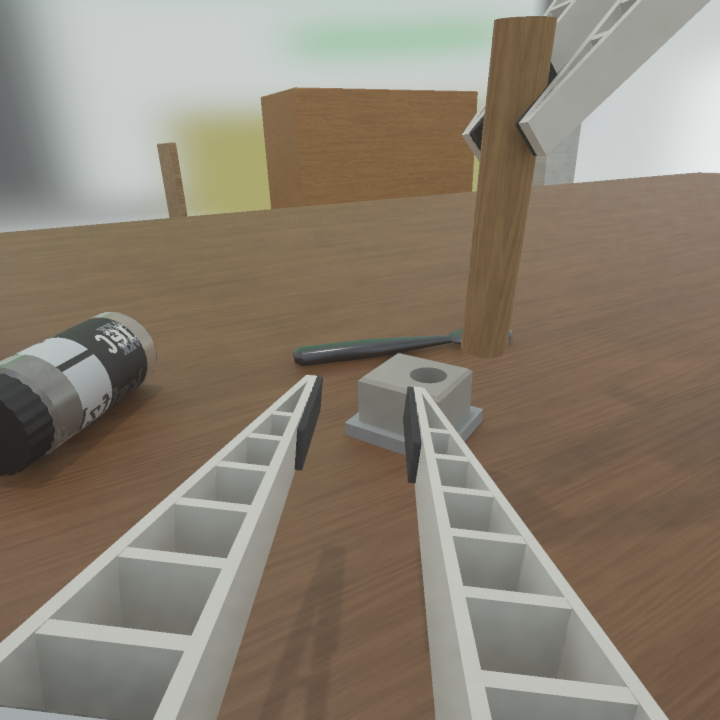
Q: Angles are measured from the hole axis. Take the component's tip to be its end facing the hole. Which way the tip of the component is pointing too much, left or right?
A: It points too much to the left.
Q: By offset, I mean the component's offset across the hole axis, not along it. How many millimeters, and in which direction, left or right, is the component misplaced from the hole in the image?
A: 19.5 mm, right
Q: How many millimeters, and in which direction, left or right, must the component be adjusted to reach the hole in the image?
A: 19.5 mm, left
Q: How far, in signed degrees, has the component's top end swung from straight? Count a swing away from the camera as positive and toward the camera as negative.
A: -6°
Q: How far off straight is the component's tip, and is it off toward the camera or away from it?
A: 6°, away from the camera
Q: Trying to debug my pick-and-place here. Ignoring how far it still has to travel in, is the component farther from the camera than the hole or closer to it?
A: Closer
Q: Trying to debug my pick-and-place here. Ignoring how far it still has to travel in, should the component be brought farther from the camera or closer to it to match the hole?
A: Farther
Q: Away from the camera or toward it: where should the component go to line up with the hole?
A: Away from it
